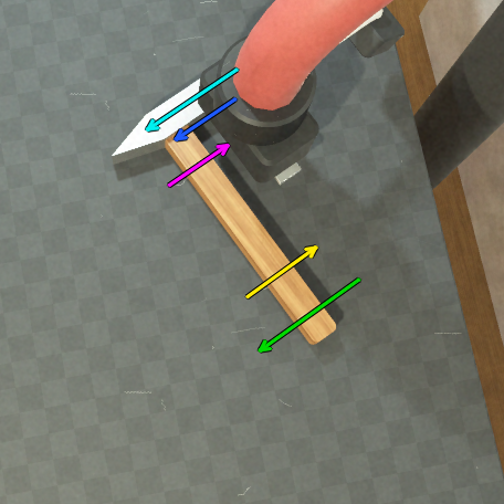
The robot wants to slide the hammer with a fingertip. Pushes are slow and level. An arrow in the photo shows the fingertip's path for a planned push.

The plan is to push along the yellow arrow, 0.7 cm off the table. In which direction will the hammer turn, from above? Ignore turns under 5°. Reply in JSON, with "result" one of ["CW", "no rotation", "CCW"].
{"result": "CCW"}
